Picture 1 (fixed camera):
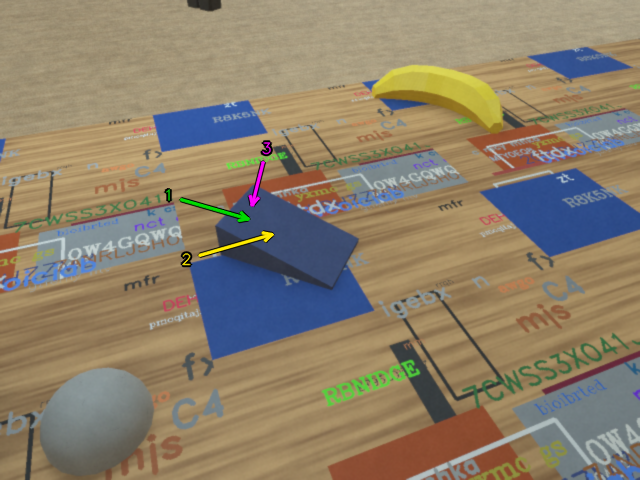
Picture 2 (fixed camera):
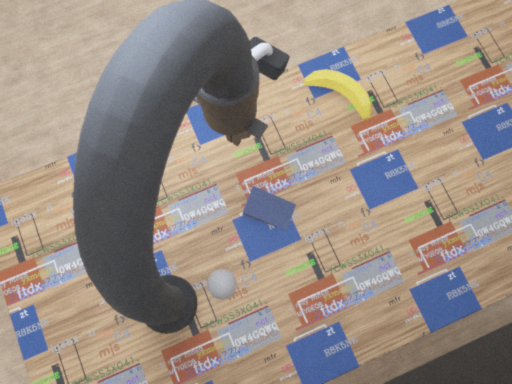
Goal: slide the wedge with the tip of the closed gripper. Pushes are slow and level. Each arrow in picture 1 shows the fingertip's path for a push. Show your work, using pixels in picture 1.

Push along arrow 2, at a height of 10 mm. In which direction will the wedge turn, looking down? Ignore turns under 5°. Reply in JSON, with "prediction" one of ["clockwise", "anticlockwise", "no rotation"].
Center of mass: [276, 234]
Path: [199, 255] to [271, 234]
Looking along the push, its line passes 1 mm right of the center of mass.
The fingertip meets that side 42° from head-on, so it slides along it, and the force ends up left of the center of mass.
That turns it clockwise.
Answer: {"prediction": "clockwise"}
